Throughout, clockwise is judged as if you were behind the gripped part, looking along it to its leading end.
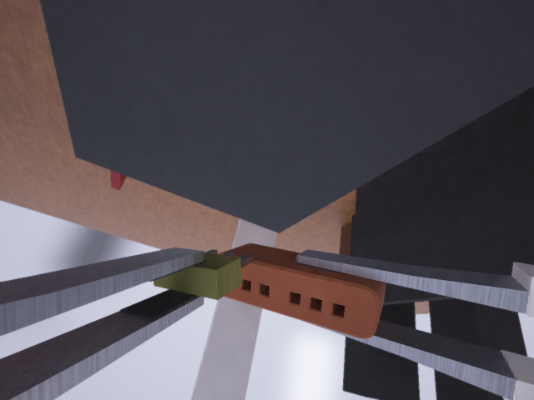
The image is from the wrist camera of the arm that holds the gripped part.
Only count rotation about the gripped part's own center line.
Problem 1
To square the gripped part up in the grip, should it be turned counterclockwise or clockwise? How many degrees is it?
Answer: 0.0°
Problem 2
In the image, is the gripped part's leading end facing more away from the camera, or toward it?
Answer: Away
